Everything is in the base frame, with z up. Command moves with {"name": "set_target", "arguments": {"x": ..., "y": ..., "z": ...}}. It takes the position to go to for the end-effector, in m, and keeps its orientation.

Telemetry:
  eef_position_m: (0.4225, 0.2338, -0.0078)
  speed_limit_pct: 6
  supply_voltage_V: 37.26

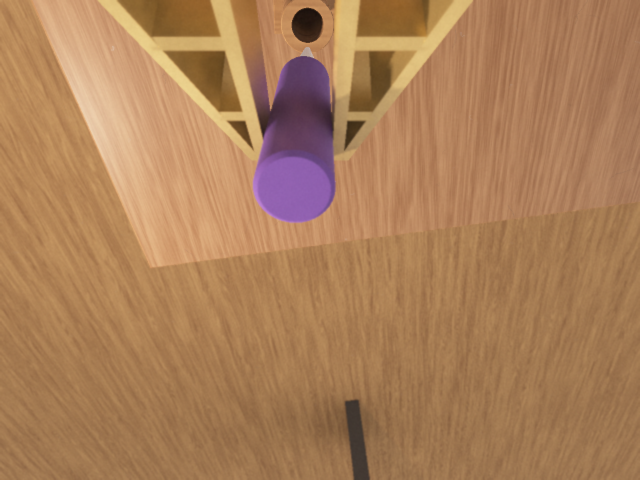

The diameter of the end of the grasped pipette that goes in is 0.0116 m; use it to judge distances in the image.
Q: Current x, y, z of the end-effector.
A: (0.4225, 0.2338, -0.0078)
